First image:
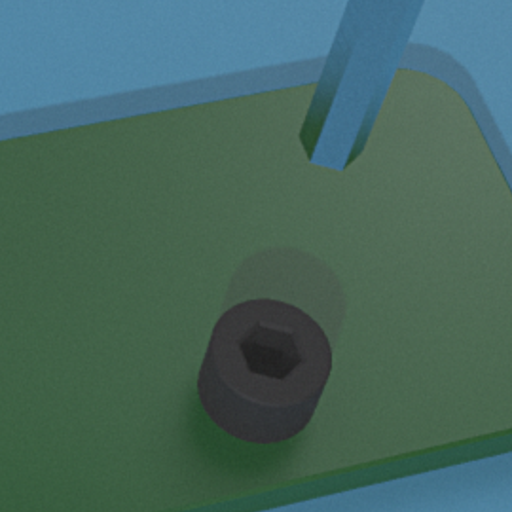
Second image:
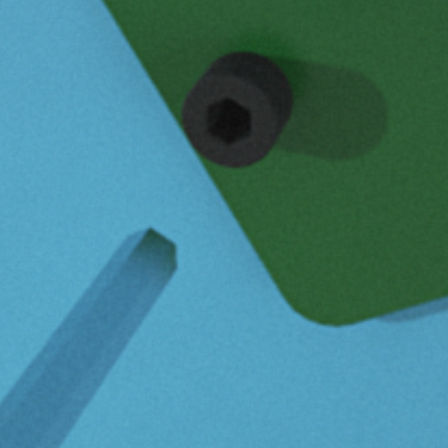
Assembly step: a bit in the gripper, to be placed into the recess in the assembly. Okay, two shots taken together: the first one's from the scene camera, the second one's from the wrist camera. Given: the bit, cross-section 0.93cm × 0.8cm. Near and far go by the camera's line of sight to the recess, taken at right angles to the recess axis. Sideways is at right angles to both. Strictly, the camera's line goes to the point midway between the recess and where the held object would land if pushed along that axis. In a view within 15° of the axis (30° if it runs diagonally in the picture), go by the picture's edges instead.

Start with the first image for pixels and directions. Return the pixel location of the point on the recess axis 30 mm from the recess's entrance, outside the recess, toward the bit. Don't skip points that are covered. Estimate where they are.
(310, 245)
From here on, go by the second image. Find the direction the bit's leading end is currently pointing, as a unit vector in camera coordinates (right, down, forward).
[0.38, -0.60, 0.70]
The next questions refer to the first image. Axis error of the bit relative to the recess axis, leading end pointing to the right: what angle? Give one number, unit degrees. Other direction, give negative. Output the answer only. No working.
-1
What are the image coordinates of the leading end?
(329, 146)
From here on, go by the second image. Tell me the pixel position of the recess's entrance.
(228, 123)
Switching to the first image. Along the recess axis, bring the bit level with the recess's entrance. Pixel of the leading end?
(263, 330)
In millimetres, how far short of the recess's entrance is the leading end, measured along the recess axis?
49.9 mm
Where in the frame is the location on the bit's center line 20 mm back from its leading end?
(361, 63)
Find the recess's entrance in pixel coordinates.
(271, 350)
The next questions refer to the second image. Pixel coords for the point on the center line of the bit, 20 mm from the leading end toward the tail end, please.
(100, 325)
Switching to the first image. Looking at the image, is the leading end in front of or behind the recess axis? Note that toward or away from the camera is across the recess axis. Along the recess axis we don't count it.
Behind
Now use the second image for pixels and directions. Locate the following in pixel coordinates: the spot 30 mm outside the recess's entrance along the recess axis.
(176, 197)
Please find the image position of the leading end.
(153, 250)
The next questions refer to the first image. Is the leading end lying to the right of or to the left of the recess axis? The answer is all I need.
Left
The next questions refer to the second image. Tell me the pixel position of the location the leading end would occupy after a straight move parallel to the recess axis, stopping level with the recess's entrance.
(244, 115)
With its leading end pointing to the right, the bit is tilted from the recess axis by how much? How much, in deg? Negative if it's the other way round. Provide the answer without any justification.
+1
